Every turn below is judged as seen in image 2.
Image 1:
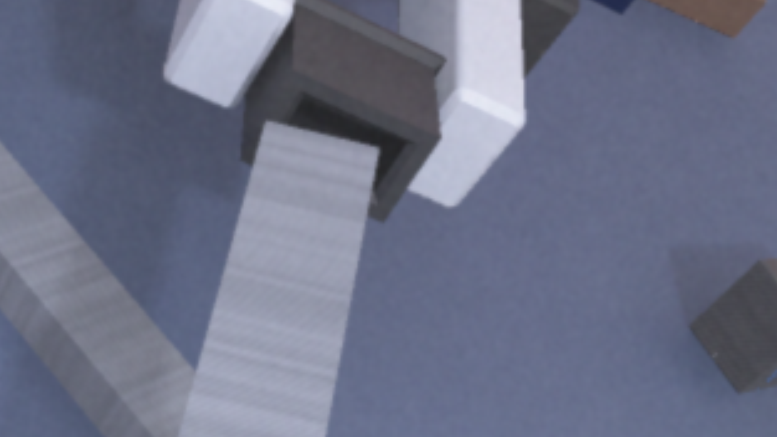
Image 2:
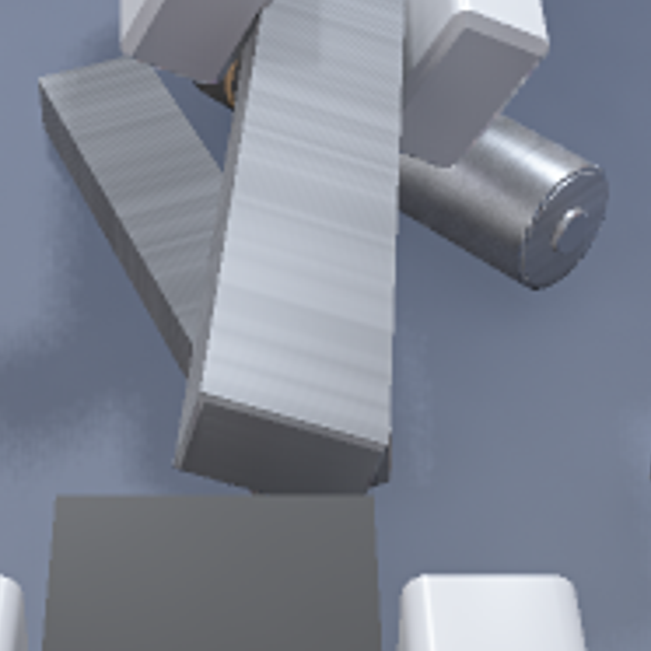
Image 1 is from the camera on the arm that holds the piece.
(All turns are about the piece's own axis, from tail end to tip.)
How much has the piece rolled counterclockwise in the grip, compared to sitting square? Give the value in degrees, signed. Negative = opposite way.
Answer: 9
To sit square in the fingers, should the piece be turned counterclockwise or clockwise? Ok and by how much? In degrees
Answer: 9 degrees clockwise
